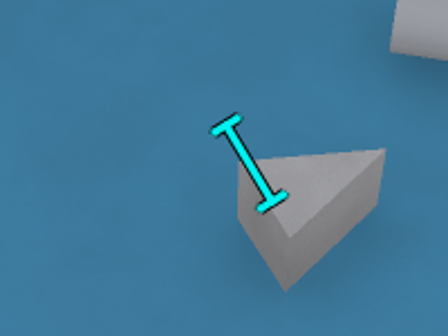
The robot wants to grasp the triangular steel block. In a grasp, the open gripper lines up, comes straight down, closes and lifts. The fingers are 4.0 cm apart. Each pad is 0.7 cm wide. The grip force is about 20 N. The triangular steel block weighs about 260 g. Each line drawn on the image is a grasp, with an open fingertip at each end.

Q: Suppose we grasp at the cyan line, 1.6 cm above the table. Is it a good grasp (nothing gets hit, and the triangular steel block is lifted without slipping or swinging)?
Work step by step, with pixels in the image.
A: Open fingertips: [226, 125] and [272, 201]
Way in: a finger hits the triangular steel block at [287, 181].
Answer: No
